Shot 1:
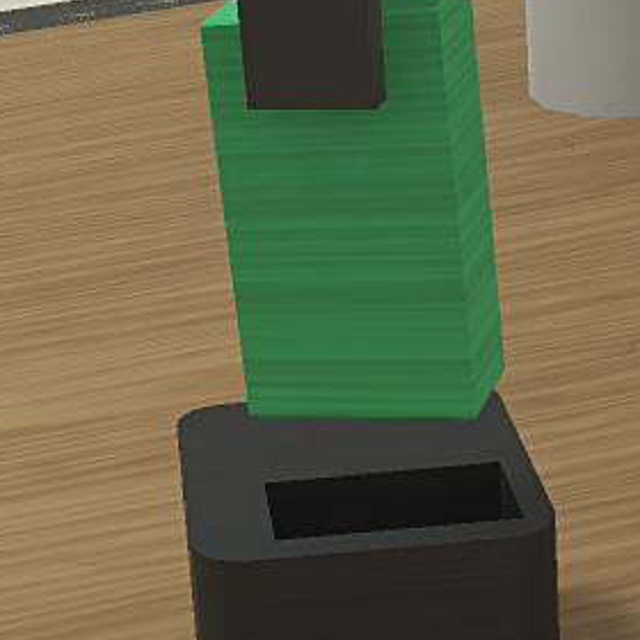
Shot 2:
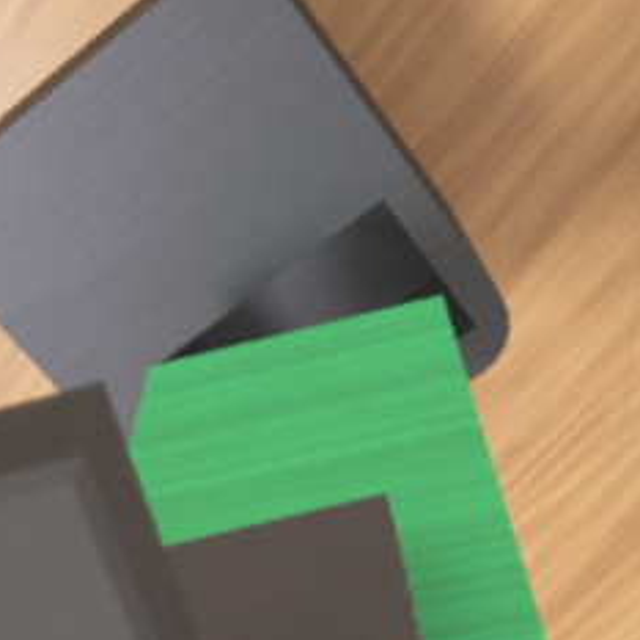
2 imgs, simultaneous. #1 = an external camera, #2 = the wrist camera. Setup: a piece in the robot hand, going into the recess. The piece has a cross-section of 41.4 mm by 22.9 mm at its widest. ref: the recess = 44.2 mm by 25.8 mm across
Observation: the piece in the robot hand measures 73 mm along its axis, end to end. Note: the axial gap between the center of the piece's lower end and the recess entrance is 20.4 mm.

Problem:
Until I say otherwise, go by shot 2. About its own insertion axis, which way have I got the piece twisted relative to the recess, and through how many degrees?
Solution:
Clockwise, through 22 degrees.
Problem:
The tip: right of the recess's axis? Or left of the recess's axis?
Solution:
left
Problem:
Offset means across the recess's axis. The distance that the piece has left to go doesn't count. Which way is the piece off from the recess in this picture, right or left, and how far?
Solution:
Left, 1.3 mm
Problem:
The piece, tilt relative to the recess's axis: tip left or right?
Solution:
right
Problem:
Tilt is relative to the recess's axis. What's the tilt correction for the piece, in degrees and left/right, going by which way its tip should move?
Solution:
3° left
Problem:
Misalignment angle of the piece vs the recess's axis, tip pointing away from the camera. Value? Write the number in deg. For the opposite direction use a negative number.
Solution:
-1
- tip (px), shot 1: [378, 394]
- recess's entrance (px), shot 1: [390, 500]
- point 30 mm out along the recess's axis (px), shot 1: [381, 346]
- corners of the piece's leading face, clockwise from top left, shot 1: [289, 372], [500, 373], [474, 419], [254, 416]
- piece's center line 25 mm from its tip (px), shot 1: [363, 264]
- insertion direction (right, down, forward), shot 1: [0.11, 0.94, 0.33]
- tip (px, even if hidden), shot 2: [312, 401]
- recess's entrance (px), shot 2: [314, 346]
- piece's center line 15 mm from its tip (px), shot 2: [314, 454]
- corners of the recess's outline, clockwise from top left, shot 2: [154, 366], [383, 199], [477, 326], [253, 478]
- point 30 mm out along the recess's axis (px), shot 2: [327, 435]
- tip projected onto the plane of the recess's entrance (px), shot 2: [305, 345]
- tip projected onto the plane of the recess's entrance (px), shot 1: [384, 498]
